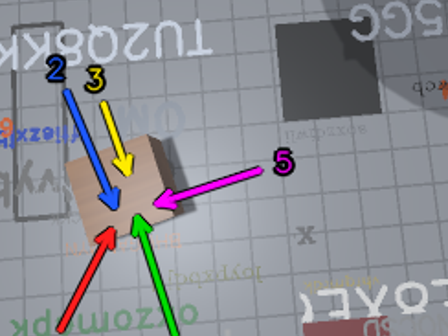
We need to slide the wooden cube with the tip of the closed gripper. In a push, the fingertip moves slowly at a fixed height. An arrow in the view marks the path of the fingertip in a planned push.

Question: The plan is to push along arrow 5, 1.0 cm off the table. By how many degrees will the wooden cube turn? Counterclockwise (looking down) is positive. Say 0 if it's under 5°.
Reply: -18
